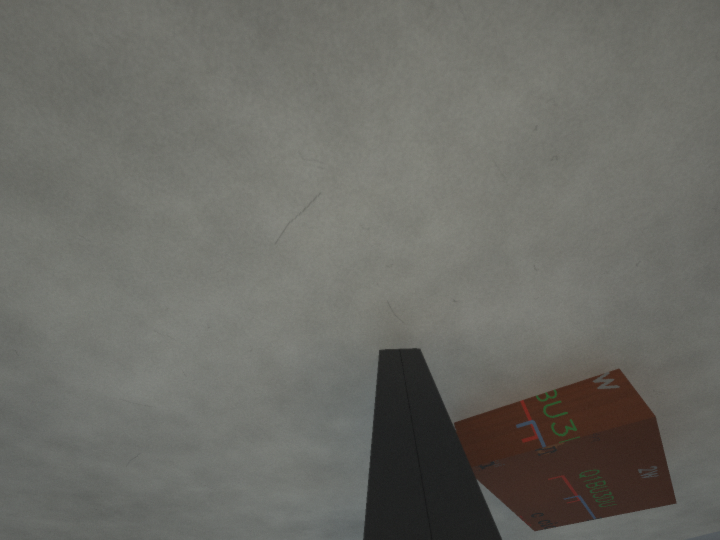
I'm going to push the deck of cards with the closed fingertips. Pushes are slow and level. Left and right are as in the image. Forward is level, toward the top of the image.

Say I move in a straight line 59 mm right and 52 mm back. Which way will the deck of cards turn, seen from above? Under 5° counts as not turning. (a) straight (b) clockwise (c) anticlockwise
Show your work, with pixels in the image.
The push goes from (398, 359) to (531, 436).
In the image, it goes mostly right.
The center of mass is at (569, 464). Projected to the push's height, it's at (566, 457).
The push's line passes through the center of mass.
Pushing right, through the center of mass, slides it with almost no turn.
Answer: a

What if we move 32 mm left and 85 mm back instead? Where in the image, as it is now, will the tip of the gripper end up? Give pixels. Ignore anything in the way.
(318, 473)
